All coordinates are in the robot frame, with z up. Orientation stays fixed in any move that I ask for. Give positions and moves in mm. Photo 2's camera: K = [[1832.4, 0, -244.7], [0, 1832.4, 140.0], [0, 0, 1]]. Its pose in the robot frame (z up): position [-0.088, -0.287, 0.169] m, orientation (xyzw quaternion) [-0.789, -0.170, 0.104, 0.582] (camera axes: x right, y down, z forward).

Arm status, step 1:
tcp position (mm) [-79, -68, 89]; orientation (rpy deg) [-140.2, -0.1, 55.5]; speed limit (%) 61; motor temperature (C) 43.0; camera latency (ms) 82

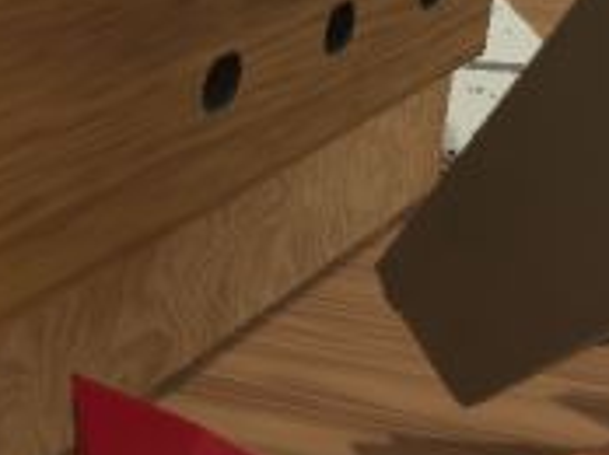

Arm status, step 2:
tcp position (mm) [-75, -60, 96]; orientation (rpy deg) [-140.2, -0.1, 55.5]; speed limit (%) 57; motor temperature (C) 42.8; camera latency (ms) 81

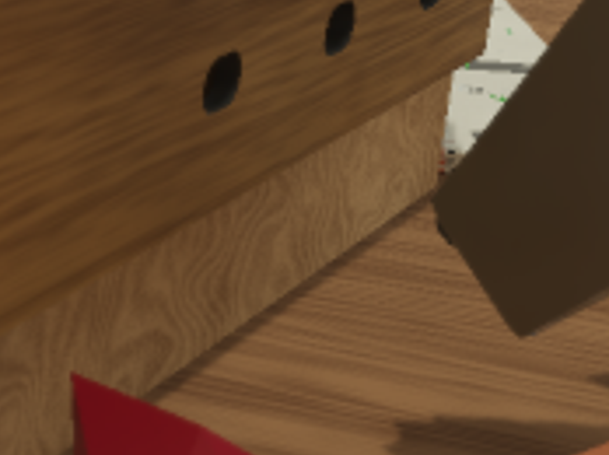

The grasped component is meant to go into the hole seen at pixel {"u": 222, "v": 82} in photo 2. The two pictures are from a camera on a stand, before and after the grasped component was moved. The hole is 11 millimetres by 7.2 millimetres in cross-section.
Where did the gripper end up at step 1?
[-79, -68, 89]
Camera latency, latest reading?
81 ms
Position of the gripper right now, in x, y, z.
[-75, -60, 96]
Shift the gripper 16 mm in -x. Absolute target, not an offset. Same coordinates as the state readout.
[-91, -60, 96]
